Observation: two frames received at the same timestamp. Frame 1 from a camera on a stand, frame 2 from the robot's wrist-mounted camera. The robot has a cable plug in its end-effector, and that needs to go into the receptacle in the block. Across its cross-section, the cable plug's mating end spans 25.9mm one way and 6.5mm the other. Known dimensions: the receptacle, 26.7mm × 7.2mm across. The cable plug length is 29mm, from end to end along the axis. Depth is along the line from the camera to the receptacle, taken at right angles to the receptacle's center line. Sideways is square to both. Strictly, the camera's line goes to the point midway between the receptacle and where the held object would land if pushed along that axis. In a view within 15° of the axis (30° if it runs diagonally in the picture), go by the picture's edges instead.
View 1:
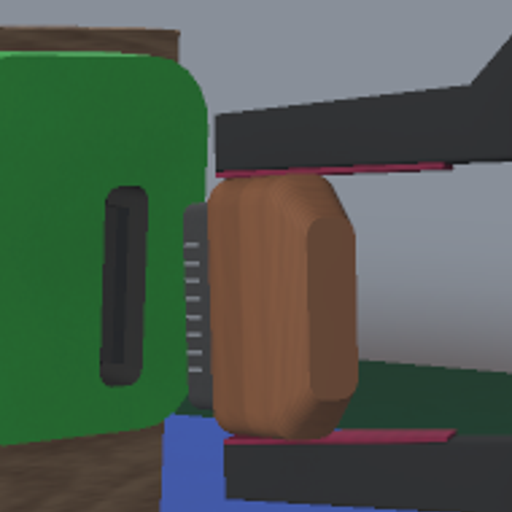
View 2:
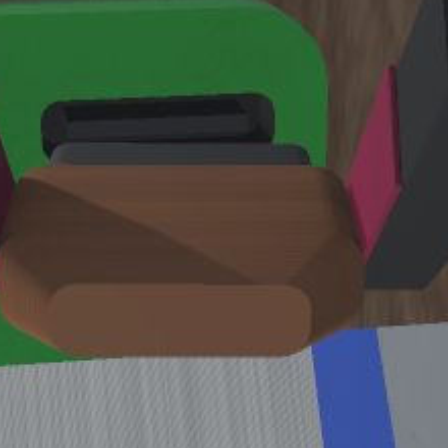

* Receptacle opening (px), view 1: (124, 287)
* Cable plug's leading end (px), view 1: (206, 306)
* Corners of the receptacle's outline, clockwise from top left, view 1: (105, 186), (149, 185), (141, 384), (99, 388)
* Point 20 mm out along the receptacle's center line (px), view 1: (220, 309)
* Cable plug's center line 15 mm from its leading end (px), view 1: (269, 307)
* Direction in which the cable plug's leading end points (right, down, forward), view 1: [-0.49, -0.13, 0.86]
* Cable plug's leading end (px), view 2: (180, 171)
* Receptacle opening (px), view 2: (159, 127)
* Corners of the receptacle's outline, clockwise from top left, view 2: (39, 101), (274, 91), (274, 153), (42, 164)
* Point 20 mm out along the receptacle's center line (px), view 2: (184, 175)
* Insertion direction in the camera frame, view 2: [-0.15, -0.31, 0.94]
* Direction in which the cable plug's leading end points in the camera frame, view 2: [-0.01, -0.46, 0.89]
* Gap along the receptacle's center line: 17.6 mm
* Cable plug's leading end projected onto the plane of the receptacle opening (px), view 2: (159, 130)
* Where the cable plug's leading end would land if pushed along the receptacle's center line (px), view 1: (122, 287)
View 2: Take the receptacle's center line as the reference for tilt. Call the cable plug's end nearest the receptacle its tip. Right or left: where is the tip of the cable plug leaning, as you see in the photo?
right
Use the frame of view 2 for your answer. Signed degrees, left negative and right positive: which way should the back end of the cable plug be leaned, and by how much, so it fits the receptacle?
+11°
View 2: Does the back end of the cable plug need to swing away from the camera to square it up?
No
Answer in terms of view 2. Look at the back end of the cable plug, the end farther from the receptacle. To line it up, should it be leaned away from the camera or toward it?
Toward it
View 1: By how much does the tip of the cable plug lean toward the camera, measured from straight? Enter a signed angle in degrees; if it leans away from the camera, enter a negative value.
-11°
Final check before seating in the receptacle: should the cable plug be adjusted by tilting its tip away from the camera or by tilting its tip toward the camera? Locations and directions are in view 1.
It should be adjusted by tilting its tip 11° toward the camera.
